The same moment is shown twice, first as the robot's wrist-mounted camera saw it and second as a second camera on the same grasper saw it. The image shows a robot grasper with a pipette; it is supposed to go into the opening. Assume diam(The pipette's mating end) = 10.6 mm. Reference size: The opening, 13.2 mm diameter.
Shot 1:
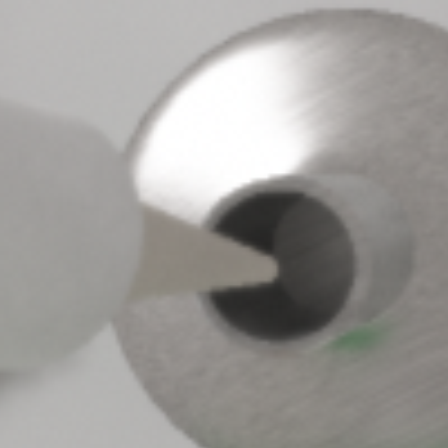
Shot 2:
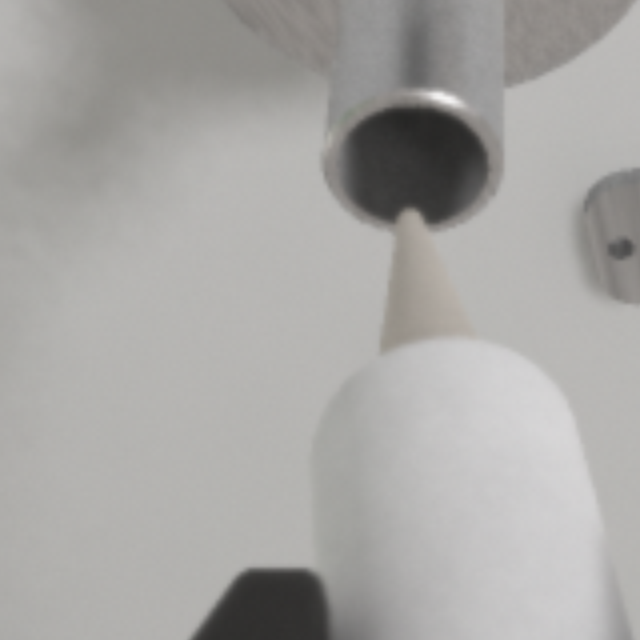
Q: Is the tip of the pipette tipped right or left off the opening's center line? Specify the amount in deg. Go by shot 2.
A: Left, 4.7°
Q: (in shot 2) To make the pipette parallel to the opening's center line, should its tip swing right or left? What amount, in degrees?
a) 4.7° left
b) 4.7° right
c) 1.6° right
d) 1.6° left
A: b
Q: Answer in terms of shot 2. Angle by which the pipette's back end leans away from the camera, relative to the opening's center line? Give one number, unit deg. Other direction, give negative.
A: -15.6
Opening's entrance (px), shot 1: x=279, y=265
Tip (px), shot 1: x=265, y=269
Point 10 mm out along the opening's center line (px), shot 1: x=261, y=270
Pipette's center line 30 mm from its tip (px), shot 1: x=92, y=245
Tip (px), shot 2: x=409, y=221
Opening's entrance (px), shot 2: x=413, y=166
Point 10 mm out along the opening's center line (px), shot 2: x=408, y=240
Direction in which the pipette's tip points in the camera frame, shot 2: [-0.13, -0.31, 0.94]
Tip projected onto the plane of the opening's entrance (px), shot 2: x=412, y=166
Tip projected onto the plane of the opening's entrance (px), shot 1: x=279, y=265
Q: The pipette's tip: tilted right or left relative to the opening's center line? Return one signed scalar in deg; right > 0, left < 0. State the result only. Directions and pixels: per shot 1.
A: 15.2
